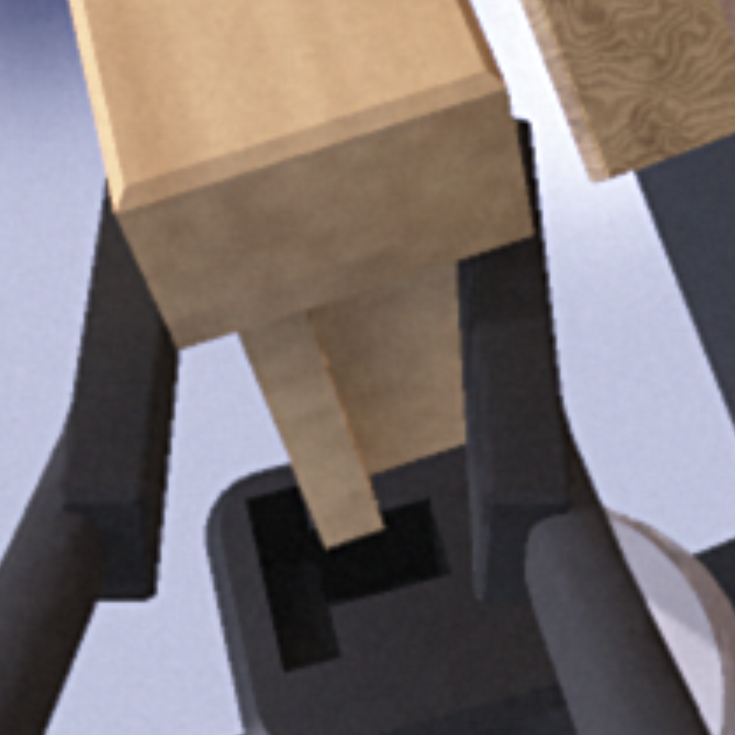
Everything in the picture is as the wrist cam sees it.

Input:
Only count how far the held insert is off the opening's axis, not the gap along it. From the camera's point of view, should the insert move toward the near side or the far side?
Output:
Toward the far side.
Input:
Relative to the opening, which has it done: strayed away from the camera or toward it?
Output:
toward
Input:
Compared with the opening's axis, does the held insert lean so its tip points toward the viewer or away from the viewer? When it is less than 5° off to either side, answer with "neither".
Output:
neither
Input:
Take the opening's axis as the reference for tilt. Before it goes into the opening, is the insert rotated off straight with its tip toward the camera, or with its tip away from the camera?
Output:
It's rotated with its tip toward the camera.
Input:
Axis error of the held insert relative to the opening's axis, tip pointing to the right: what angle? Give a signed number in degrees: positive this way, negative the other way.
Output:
5
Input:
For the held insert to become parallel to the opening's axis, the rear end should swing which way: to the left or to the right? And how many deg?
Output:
Right, 5°
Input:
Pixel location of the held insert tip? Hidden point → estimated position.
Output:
(398, 427)
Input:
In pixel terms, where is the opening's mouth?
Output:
(352, 559)
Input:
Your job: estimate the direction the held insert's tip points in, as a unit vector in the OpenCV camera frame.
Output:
[0.16, 0.66, 0.73]
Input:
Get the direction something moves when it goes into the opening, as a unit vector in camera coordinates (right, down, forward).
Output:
[0.06, 0.63, 0.77]
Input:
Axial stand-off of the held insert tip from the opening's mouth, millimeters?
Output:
31 mm
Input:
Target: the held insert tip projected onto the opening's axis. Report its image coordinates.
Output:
(328, 421)
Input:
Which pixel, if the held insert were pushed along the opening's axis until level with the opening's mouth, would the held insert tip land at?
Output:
(414, 565)
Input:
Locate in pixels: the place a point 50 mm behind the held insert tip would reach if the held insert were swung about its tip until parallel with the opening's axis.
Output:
(361, 88)
